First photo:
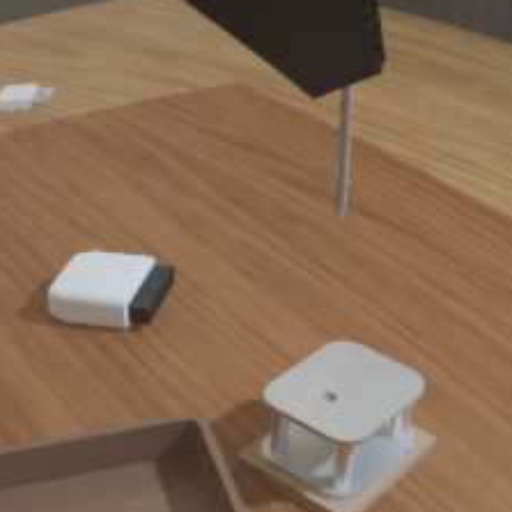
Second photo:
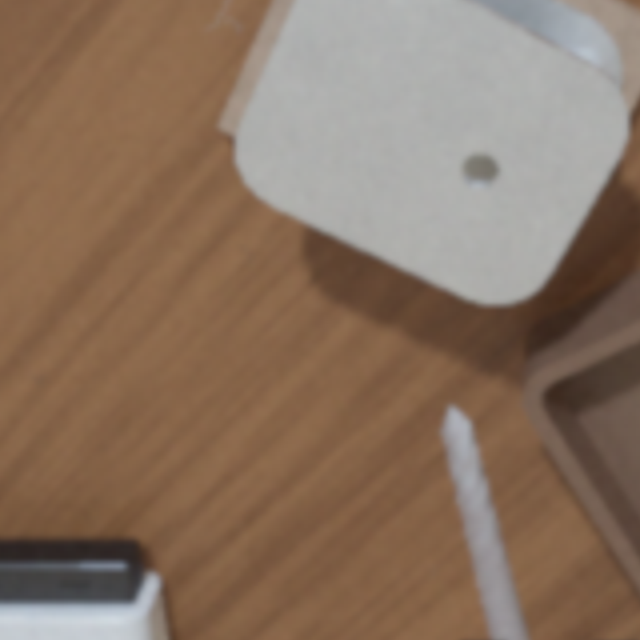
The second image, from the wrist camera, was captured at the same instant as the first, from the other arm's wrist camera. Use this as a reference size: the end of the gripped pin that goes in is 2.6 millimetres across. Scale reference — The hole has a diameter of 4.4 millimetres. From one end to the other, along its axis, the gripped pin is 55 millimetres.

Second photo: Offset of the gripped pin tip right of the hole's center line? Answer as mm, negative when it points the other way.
-0.3

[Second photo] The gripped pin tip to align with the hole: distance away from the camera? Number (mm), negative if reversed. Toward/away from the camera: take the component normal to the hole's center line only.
-2.1

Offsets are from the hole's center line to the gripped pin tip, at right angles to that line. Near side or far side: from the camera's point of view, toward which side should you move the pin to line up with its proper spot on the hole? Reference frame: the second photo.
Near side

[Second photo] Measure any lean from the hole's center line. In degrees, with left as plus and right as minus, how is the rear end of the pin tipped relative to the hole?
-10°

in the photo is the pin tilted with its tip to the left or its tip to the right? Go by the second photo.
left

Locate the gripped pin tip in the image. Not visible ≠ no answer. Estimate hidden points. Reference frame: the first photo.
(339, 220)

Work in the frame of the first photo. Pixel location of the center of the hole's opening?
(329, 396)

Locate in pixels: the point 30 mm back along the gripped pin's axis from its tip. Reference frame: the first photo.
(345, 109)

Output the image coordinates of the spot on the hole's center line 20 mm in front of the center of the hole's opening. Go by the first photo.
(336, 334)

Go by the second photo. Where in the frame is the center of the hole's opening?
(480, 171)

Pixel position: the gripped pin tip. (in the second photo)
(451, 408)

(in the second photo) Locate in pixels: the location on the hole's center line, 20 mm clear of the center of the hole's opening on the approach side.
(472, 241)

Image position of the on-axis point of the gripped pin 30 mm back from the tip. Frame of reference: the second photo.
(505, 619)

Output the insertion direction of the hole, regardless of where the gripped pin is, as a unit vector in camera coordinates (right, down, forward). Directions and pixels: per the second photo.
[0.00, -0.51, 0.86]

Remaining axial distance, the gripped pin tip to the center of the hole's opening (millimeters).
51.3 mm

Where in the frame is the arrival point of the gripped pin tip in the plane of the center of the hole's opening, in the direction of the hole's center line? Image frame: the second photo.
(476, 187)

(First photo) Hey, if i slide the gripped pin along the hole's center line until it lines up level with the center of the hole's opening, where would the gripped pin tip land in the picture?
(322, 394)
